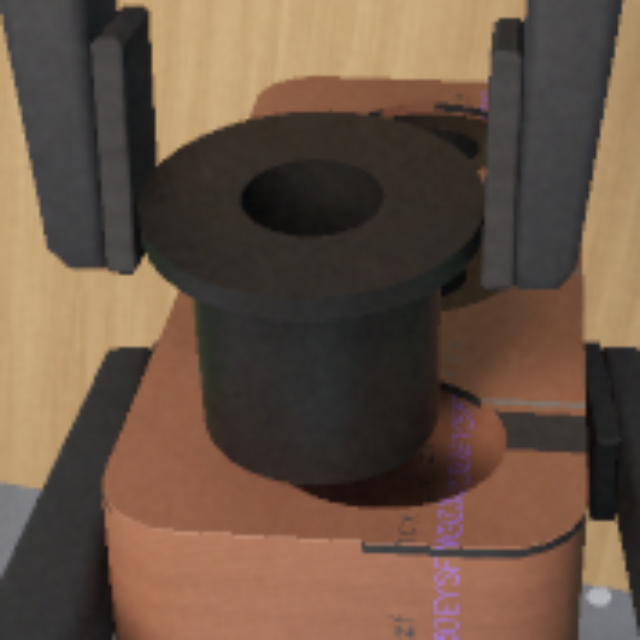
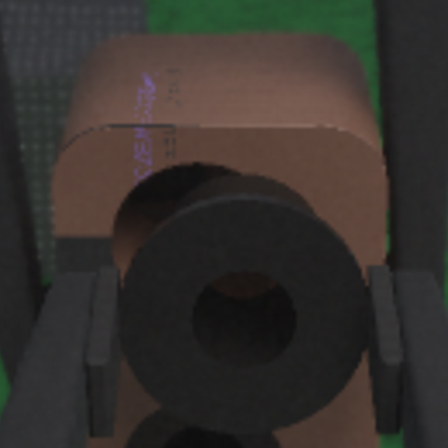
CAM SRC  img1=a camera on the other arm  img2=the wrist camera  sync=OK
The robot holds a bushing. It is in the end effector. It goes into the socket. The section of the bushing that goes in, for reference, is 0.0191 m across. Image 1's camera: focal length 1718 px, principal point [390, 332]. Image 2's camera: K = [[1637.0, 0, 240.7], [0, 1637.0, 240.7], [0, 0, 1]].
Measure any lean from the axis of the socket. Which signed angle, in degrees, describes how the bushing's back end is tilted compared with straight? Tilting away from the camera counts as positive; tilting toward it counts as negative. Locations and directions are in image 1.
-7°
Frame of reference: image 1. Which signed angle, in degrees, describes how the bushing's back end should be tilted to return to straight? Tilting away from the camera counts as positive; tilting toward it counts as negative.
+7°
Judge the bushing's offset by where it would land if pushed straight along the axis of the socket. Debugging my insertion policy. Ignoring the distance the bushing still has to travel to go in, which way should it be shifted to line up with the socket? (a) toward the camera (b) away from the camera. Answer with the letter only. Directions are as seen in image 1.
a
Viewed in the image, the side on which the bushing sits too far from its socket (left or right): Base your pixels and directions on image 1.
Left
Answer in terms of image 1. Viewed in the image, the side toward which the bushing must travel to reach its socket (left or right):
Right
